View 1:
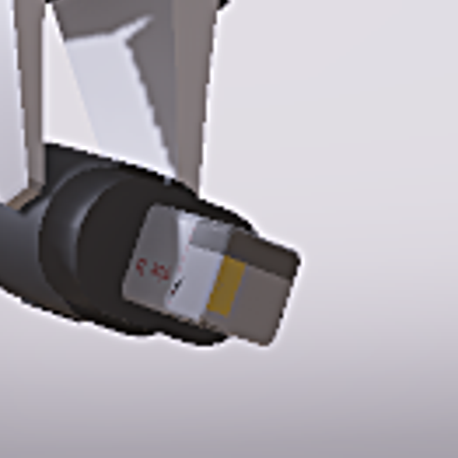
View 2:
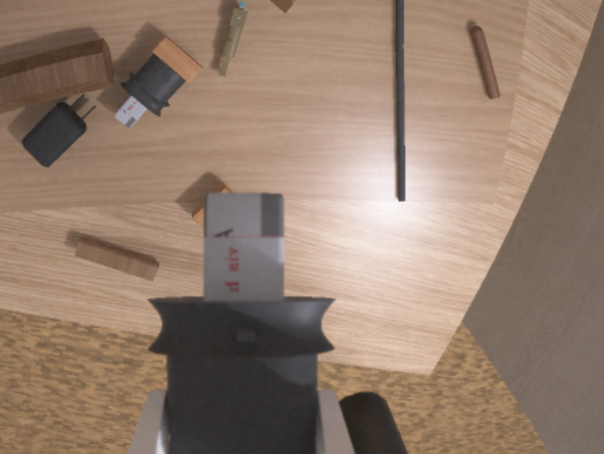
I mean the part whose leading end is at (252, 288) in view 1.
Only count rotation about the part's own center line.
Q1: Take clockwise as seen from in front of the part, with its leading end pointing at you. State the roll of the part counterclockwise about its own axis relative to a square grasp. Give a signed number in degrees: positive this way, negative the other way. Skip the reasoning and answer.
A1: 5
